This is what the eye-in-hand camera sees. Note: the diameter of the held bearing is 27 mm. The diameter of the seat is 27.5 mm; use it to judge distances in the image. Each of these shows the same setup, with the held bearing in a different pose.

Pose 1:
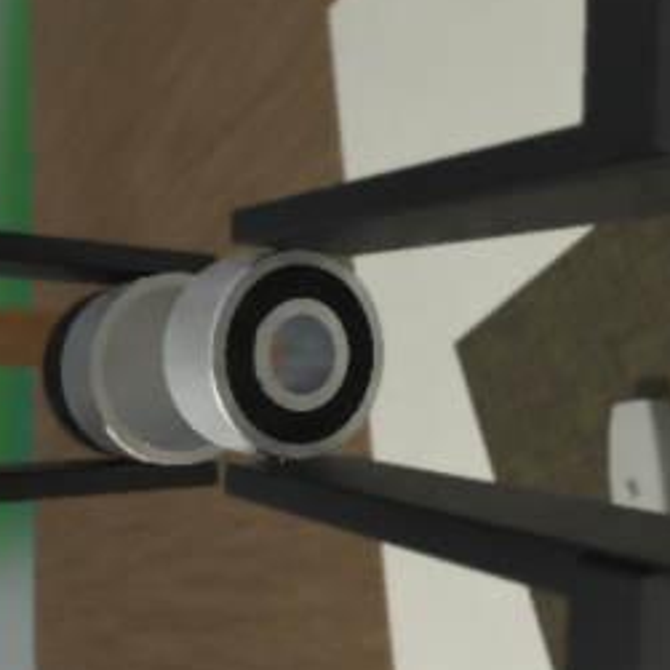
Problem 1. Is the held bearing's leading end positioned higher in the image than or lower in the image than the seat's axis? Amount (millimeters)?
higher, 2 mm
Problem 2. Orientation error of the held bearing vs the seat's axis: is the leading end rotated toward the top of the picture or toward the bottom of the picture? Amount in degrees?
up, 3°
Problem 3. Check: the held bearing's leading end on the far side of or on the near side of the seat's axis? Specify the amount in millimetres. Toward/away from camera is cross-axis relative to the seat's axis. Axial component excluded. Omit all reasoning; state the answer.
near side, 2 mm

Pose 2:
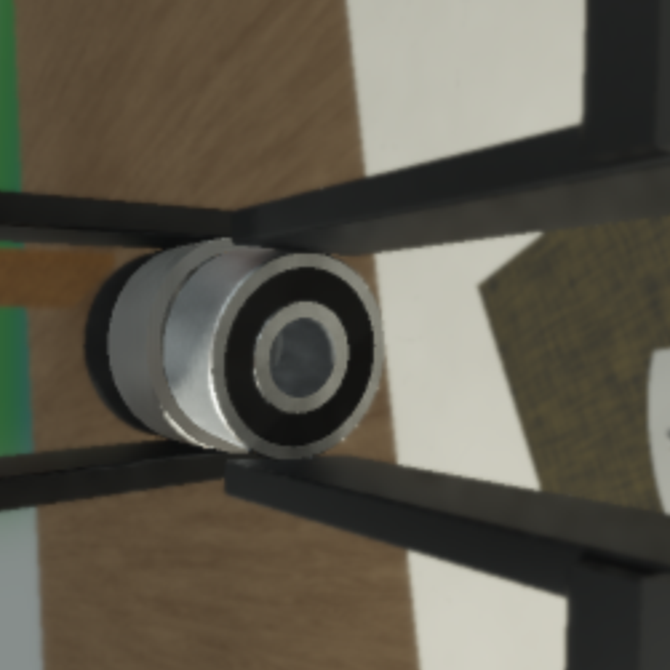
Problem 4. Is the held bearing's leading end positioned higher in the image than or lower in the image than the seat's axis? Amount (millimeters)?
0 mm
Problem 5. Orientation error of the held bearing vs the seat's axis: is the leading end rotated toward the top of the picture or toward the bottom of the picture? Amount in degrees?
up, 7°
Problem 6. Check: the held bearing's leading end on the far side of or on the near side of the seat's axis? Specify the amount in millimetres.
near side, 3 mm

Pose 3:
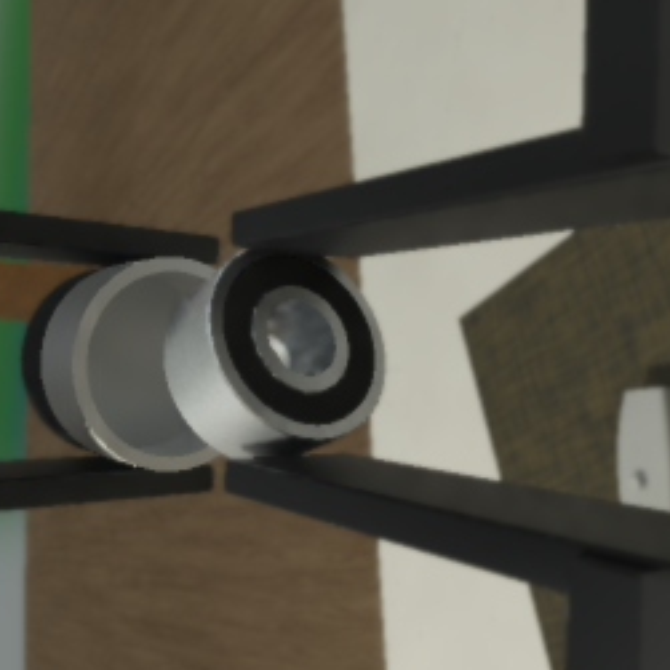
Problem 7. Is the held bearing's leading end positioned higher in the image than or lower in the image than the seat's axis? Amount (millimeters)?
0 mm
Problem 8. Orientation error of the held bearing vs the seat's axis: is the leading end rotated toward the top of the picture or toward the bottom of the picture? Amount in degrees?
down, 20°
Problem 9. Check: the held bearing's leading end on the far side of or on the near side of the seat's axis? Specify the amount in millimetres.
far side, 6 mm

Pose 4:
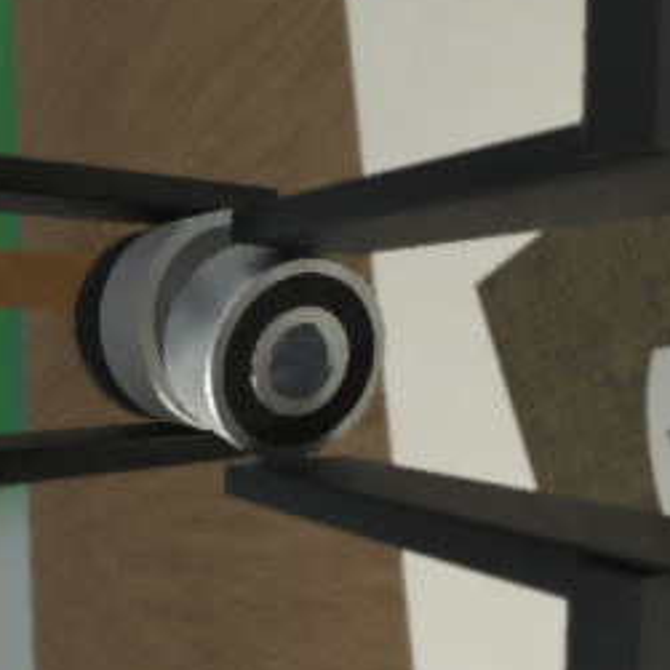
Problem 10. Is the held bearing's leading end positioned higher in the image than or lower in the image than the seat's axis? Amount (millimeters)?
lower, 2 mm
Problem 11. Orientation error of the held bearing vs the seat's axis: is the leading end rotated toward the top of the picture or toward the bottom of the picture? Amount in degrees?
up, 14°
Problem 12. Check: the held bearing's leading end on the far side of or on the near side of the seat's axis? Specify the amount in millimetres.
0 mm

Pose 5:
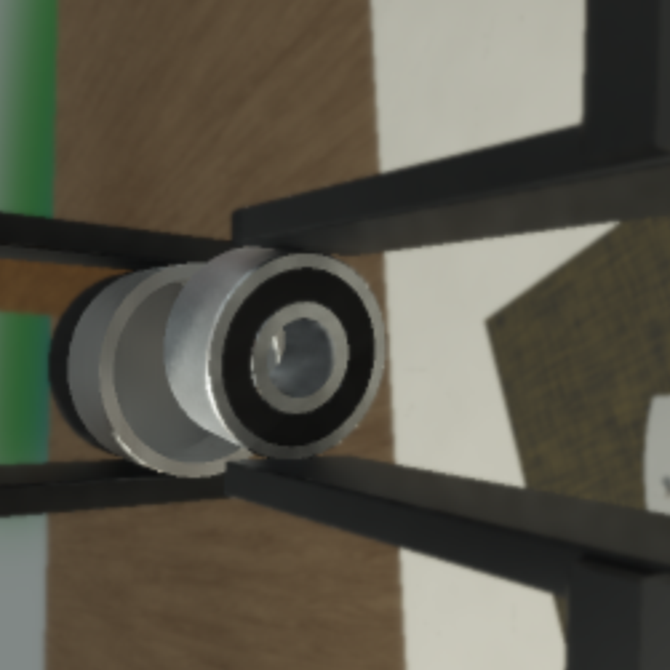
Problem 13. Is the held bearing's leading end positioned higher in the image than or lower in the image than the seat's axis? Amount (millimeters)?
higher, 4 mm
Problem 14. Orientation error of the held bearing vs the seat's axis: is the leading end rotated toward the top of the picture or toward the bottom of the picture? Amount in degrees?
up, 7°
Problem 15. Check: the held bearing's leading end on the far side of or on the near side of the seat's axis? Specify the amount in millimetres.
far side, 3 mm
